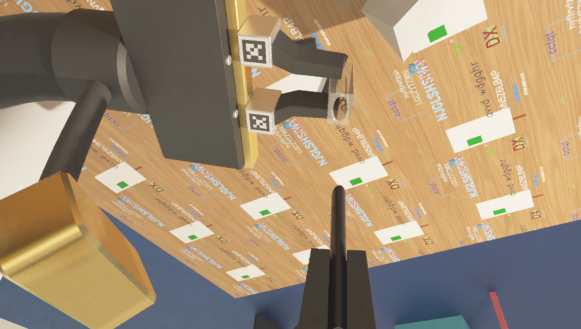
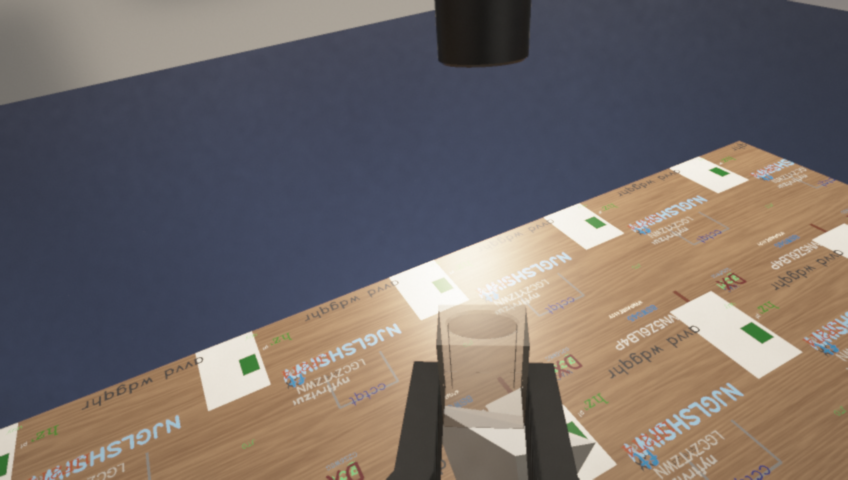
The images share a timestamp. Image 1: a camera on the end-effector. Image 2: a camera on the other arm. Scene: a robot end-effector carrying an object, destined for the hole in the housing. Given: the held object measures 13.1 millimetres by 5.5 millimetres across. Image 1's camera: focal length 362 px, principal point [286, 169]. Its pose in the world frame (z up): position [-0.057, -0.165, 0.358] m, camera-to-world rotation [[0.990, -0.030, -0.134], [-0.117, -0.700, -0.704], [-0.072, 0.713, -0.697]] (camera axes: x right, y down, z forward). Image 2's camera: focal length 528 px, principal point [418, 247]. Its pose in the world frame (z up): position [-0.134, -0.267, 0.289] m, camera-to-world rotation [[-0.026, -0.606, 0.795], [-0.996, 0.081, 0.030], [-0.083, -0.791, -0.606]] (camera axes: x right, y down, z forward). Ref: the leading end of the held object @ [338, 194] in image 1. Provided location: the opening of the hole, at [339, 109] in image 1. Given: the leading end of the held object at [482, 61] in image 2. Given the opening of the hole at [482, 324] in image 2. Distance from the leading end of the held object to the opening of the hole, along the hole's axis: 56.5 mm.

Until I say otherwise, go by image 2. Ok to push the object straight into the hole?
Yes. It's lined up and straight, so slide it straight in.
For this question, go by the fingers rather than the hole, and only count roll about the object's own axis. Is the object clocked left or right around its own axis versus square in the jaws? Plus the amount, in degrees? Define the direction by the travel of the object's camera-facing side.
5° left
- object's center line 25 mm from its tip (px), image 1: [337, 248]
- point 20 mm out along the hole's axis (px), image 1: [339, 134]
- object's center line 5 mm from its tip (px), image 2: [482, 26]
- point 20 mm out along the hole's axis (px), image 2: [481, 252]
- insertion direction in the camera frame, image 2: [0.09, 0.77, 0.64]
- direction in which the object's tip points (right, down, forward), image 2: [0.08, 0.77, 0.63]
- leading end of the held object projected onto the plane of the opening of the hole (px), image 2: [484, 324]
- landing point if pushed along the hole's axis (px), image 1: [339, 110]
